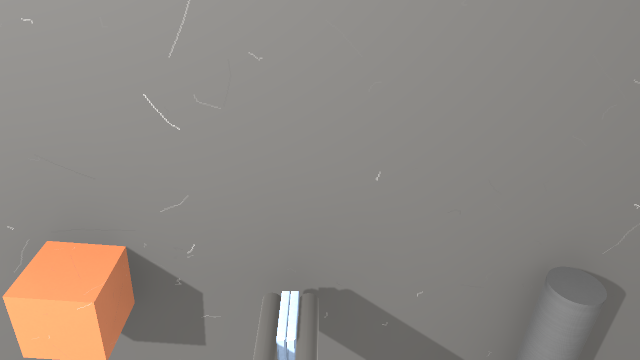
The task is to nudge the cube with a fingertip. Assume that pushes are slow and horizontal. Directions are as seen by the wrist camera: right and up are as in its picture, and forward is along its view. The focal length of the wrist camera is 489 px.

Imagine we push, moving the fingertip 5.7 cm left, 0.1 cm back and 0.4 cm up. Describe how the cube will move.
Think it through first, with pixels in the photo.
The push goes from (291, 309) to (100, 297).
In the photo, it goes mostly left.
The center of mass is at (76, 300). Projected to the push's height, it's at (78, 296).
The push's line passes through the center of mass.
Pushing left, through the center of mass, slides it with almost no turn.
Answer: It slides along with almost no turn.
